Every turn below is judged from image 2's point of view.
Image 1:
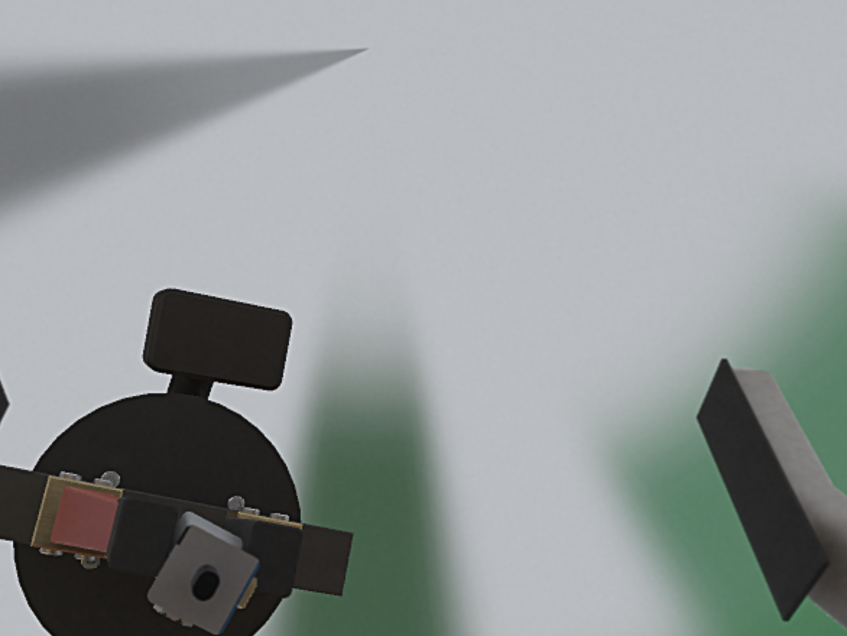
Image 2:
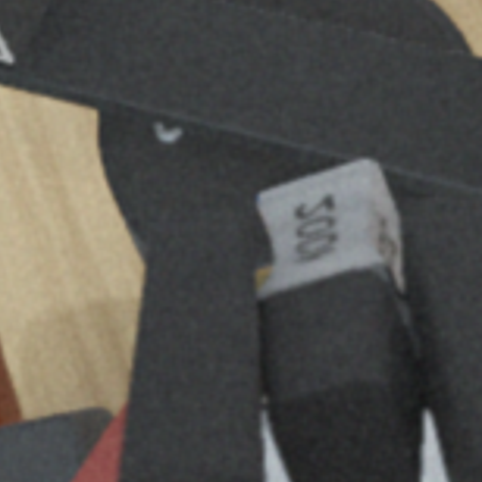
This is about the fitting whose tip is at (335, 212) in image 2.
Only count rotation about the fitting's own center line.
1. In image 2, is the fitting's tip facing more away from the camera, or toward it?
Away

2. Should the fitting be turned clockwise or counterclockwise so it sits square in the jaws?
Clockwise

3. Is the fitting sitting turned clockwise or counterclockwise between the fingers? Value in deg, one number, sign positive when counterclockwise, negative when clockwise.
+17
